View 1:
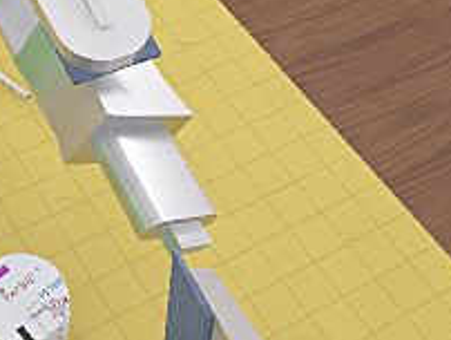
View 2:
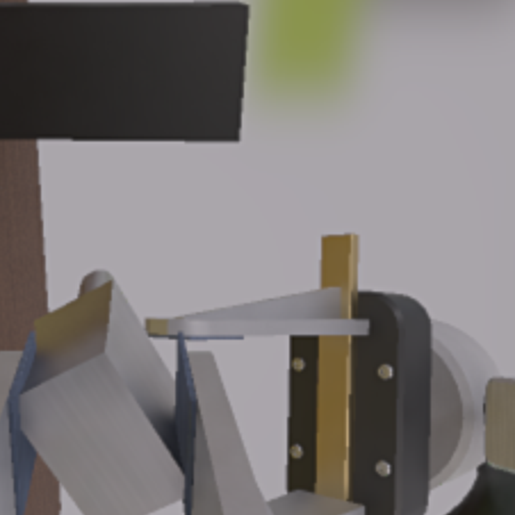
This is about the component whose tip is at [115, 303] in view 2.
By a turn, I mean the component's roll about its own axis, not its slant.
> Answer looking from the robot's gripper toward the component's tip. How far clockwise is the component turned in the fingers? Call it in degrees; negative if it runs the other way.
-30
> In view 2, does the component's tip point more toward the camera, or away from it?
away
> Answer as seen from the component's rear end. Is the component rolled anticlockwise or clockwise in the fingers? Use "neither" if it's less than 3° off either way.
anticlockwise
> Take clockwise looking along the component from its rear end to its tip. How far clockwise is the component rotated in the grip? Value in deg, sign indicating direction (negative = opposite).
-30
